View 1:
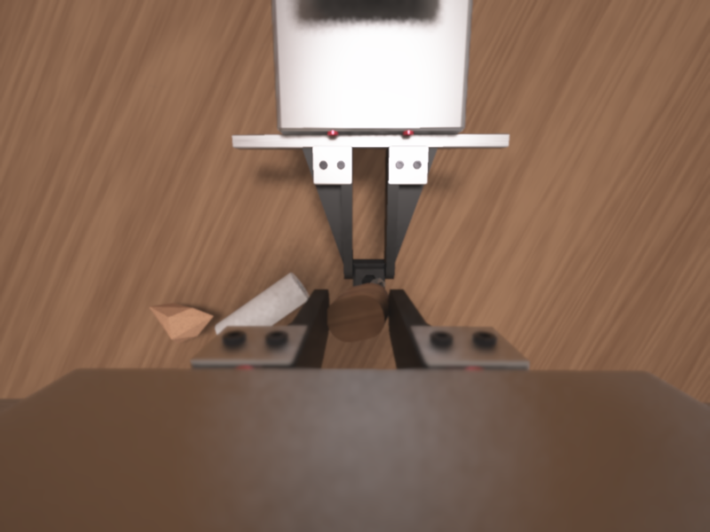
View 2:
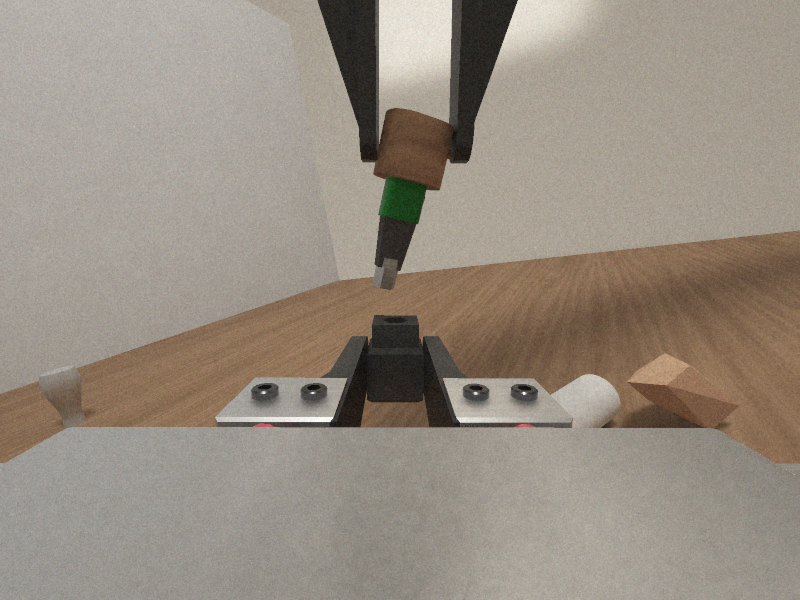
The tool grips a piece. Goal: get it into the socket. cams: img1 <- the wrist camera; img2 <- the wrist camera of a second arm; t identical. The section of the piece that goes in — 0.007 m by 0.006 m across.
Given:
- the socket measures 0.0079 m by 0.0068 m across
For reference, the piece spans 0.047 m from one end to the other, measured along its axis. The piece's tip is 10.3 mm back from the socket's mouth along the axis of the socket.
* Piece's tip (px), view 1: (378, 284)
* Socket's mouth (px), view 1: (369, 281)
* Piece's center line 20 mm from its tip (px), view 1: (370, 296)
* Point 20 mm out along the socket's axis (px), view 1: (370, 292)
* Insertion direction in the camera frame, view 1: [0.01, -0.18, 0.98]
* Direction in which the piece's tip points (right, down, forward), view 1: [0.23, -0.18, 0.96]
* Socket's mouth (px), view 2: (395, 319)
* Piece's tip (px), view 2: (383, 287)
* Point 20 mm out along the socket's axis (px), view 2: (395, 254)
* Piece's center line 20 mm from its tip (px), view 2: (397, 220)
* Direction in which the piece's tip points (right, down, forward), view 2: [-0.22, 0.96, 0.17]
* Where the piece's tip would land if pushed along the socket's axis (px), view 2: (383, 320)
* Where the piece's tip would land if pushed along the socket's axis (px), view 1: (377, 279)
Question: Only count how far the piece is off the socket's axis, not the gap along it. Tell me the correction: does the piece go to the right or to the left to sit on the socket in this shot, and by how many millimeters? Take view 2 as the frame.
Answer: To the right, 4 millimeters
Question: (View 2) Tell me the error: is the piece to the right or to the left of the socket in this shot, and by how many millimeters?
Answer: To the left, 4 millimeters
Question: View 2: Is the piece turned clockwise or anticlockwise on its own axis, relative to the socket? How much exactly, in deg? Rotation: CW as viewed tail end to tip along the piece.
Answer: Anticlockwise, 17 degrees
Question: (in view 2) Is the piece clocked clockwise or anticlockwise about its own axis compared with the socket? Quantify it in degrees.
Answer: Anticlockwise, 17 degrees
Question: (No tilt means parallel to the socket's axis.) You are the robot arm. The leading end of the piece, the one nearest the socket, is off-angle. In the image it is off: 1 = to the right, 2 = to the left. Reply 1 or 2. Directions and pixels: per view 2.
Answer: 2
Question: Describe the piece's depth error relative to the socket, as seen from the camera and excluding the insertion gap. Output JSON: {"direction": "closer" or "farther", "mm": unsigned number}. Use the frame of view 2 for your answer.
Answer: {"direction": "closer", "mm": 1}
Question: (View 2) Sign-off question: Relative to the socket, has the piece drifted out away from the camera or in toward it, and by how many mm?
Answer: In toward the camera, 1 mm
